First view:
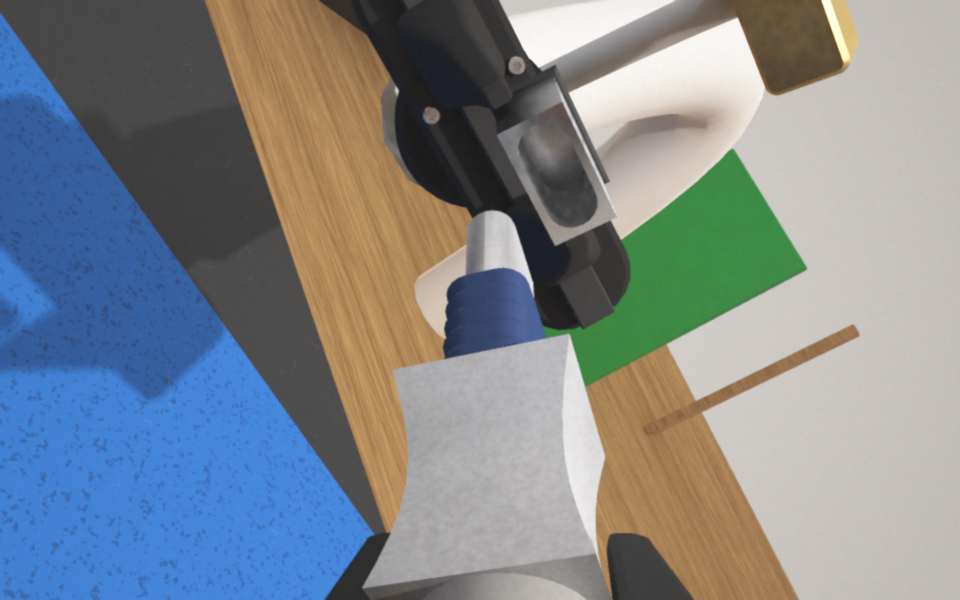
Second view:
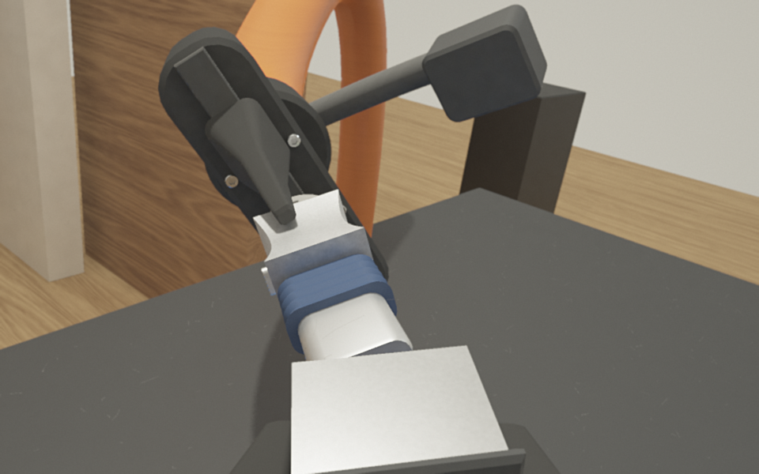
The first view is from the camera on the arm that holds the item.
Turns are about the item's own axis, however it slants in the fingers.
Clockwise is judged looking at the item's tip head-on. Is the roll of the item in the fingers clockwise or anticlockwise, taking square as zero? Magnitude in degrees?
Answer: Clockwise, 16°

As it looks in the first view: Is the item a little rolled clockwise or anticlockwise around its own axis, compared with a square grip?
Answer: Anticlockwise
